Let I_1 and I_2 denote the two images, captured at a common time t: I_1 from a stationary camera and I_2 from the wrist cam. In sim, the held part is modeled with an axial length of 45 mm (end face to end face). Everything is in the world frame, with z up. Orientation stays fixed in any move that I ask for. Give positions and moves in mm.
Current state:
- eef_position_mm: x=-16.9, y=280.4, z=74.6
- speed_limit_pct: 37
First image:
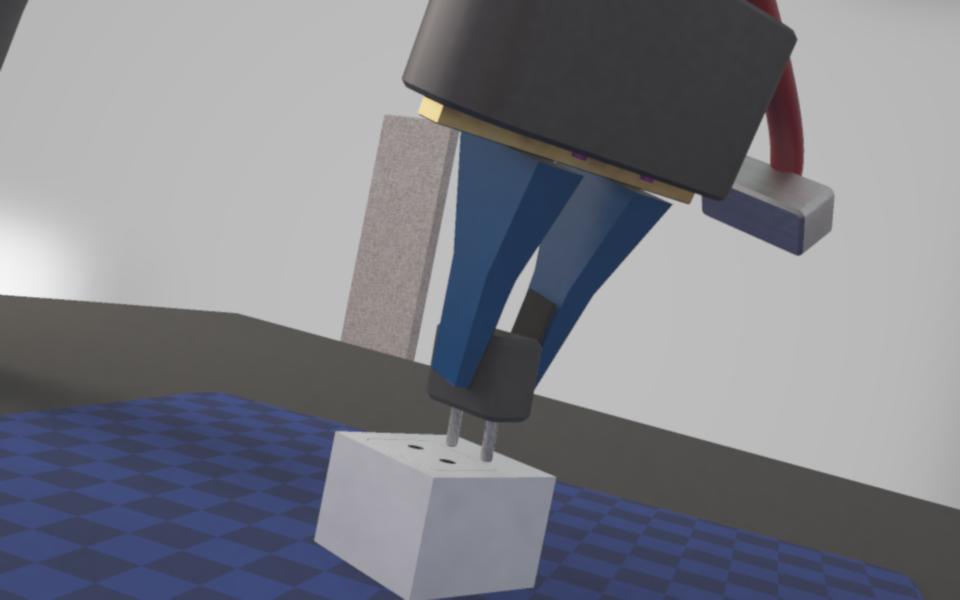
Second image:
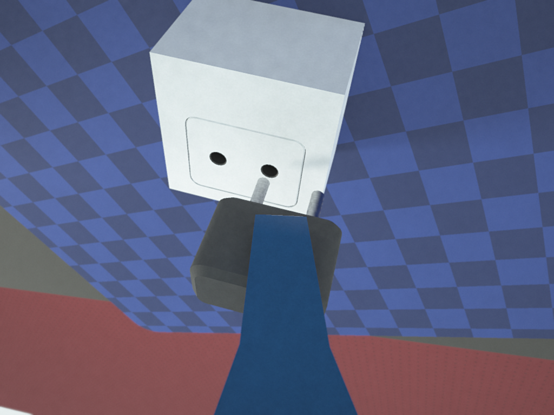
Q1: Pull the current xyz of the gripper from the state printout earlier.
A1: x=-16.9, y=280.4, z=74.6
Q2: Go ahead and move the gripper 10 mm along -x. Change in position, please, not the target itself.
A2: x=-10.0, y=0.0, z=0.0
